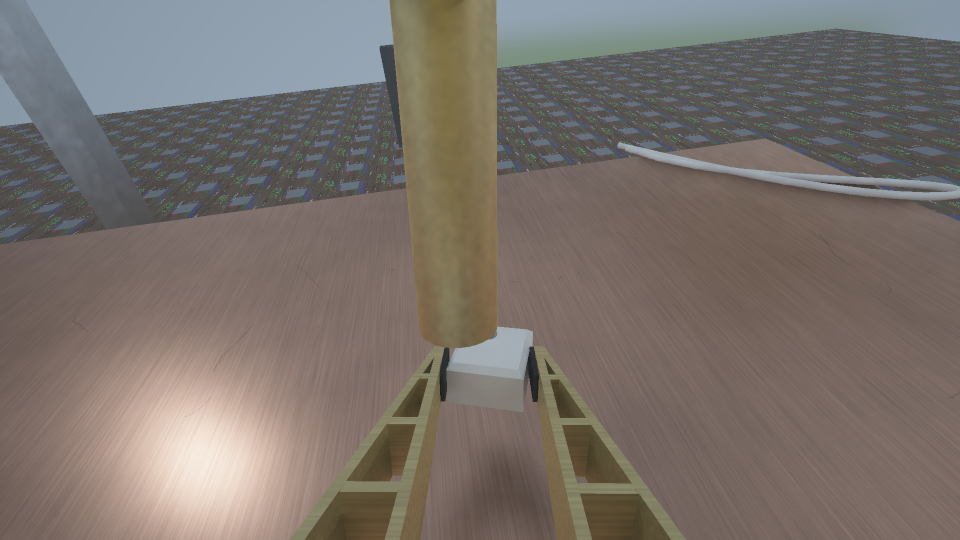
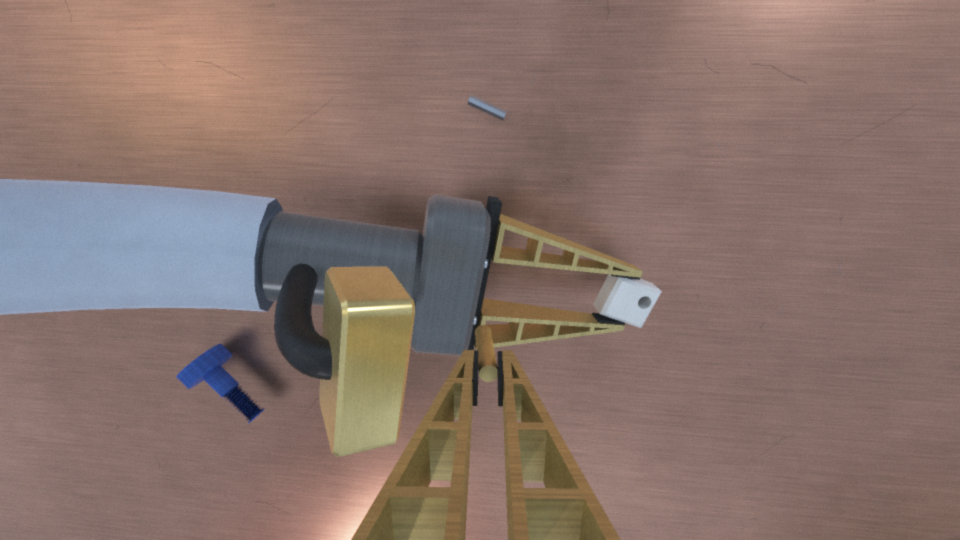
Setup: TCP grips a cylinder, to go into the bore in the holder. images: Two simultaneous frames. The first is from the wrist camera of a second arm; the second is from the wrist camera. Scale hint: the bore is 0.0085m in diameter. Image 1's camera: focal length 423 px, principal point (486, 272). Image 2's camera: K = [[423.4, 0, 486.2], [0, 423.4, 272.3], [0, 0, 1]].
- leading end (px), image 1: (458, 325)
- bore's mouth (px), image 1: (486, 333)
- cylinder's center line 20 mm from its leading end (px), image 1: (447, 80)
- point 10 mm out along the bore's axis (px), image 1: (486, 310)
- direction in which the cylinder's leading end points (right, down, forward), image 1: [0.01, 0.91, 0.41]
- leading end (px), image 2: (482, 332)
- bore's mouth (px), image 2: (644, 302)
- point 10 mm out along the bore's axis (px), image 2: (651, 309)
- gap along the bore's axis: 68.0 mm
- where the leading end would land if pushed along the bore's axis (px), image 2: (475, 276)
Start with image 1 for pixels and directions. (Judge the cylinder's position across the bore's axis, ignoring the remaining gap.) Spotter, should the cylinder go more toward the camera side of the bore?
No
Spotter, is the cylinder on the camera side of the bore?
Yes
